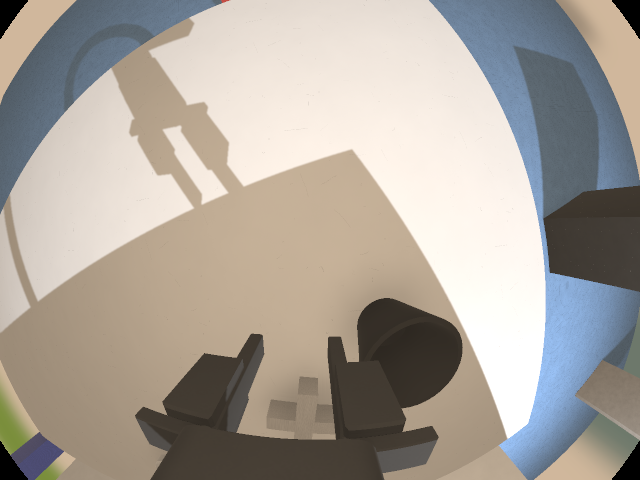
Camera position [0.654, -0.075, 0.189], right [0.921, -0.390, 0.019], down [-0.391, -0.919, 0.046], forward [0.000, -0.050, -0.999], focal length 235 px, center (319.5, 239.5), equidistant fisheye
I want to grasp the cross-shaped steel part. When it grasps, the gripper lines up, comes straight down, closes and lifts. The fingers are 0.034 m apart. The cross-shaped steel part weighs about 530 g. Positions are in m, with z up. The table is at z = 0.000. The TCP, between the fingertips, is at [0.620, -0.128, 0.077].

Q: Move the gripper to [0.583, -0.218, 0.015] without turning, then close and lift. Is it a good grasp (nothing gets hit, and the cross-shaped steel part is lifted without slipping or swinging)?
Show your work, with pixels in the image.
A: Open fingertips: [287, 401] and [324, 402]
Their height above the table: 0.015 m
Way in: clear.
The fingers overlap it by 0.013 m from their tips.
Width at the pads: 0.017 m
Once gripped, the pads press on it head-on.
Weight: about 530 g
Center of mass: [304, 417], 0.023 m horizontally from the middle of where it's gripped
The pads can hold that.
Answer: Yes

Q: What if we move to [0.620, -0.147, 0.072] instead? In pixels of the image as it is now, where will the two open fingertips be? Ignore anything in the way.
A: [281, 367] and [340, 368]

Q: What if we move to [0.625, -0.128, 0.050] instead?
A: [279, 323] and [333, 324]

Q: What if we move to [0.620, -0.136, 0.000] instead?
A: [286, 311] and [327, 311]

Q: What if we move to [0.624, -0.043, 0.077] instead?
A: [205, 194] and [268, 191]
